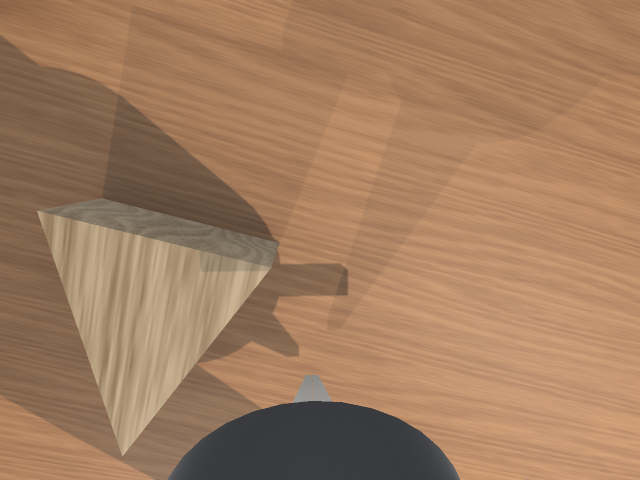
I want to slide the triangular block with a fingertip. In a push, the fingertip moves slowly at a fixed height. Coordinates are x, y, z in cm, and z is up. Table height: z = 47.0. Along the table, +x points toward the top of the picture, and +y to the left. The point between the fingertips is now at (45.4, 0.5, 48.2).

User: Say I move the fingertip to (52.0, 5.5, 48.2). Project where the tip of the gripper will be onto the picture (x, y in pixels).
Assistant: (185, 240)

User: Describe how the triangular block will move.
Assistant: It slides, and turns counterclockwise by about 45° (seen from above).

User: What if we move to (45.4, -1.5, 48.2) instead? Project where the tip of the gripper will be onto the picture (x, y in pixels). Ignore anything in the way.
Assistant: (353, 378)
